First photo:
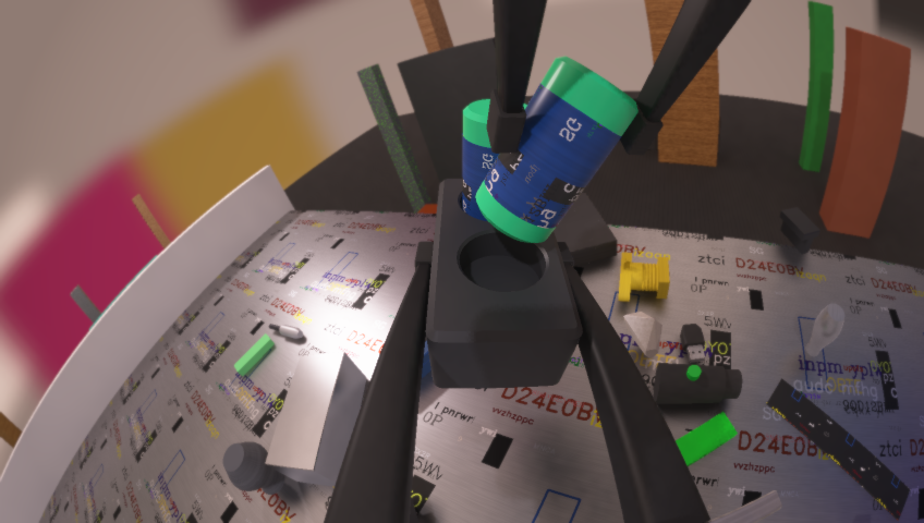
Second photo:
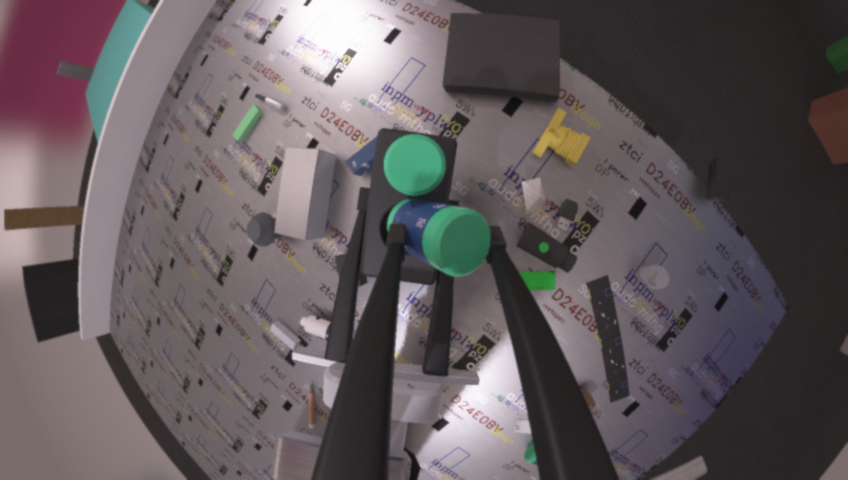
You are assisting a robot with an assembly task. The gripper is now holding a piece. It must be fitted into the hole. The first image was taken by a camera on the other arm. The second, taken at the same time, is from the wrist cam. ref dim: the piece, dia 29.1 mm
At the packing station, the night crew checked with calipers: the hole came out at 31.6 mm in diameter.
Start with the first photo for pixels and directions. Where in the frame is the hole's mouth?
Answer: x=503, y=257
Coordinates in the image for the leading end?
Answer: x=510, y=217
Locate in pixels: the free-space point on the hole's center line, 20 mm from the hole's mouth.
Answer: x=508, y=211
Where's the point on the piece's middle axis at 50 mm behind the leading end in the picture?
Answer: x=590, y=94
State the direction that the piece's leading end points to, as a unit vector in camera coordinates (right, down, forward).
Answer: [-0.43, 0.69, 0.58]
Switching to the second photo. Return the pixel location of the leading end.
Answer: x=410, y=224
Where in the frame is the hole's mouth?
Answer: x=406, y=229
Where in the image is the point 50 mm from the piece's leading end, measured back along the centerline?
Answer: x=458, y=241
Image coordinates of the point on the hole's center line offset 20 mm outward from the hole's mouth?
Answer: x=405, y=235
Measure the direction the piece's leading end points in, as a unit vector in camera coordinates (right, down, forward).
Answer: [-0.45, -0.19, 0.87]
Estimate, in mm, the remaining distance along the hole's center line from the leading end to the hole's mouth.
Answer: 13.5 mm
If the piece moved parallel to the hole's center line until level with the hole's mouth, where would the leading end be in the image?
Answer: x=410, y=220
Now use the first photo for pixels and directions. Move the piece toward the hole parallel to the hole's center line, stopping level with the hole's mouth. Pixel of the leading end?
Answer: x=507, y=247
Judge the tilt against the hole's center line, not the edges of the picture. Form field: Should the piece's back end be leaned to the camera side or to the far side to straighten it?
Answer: The back end should be leaned 8° to the camera side.
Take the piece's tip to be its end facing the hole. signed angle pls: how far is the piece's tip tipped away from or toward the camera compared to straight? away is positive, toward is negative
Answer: -8°
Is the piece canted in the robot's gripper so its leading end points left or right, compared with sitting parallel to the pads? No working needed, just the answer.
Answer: Left
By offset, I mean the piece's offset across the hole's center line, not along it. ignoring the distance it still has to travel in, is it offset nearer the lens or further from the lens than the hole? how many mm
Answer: further from the lens, 5.8 mm
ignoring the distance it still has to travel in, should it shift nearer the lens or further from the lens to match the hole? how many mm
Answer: nearer the lens, 5.8 mm
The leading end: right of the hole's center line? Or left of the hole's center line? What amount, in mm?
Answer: Right, 1.0 mm
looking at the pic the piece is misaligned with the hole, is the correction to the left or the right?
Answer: to the left
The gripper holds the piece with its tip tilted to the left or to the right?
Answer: The tip is tilted to the left.
